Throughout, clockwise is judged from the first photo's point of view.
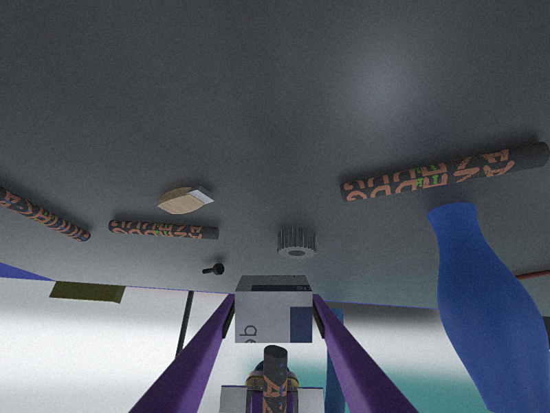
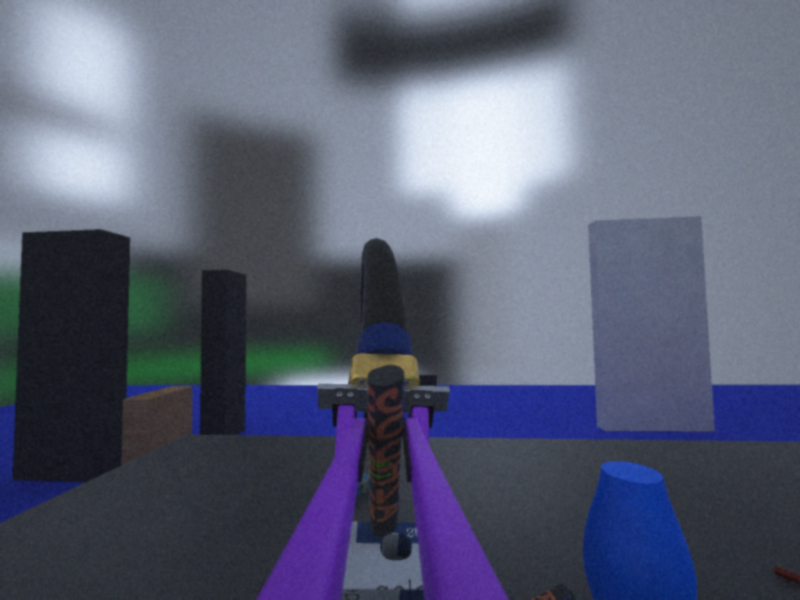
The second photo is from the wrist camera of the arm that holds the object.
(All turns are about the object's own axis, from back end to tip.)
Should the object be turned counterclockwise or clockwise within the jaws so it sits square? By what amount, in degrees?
26 degrees counterclockwise
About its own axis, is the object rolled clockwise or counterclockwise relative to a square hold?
clockwise
